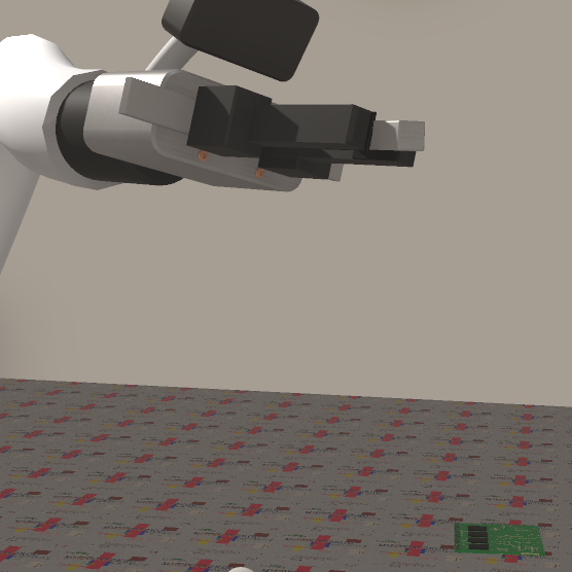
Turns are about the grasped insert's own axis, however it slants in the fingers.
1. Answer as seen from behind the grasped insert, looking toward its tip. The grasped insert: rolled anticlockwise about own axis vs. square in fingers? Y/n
No

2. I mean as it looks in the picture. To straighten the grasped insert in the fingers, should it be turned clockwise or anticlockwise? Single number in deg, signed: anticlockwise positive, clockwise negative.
-13

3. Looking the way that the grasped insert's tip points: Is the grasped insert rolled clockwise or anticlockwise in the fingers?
Clockwise

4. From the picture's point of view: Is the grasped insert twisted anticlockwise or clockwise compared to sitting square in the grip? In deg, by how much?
13 deg anticlockwise
